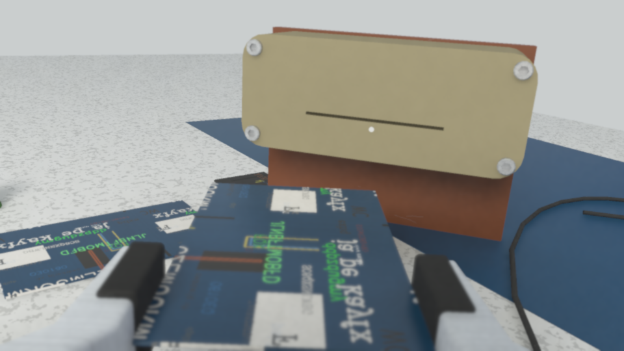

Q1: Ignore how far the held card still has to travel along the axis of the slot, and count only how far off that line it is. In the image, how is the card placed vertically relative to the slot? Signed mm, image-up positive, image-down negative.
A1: -15.4 mm
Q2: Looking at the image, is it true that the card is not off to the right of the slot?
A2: Yes
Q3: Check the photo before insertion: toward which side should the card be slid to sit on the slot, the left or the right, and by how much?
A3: The right, 17.6 mm
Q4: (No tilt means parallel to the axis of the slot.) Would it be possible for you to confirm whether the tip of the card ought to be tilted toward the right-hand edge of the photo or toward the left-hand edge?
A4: It ought to be tilted toward the right-hand edge.
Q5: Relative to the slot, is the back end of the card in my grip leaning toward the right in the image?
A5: Yes
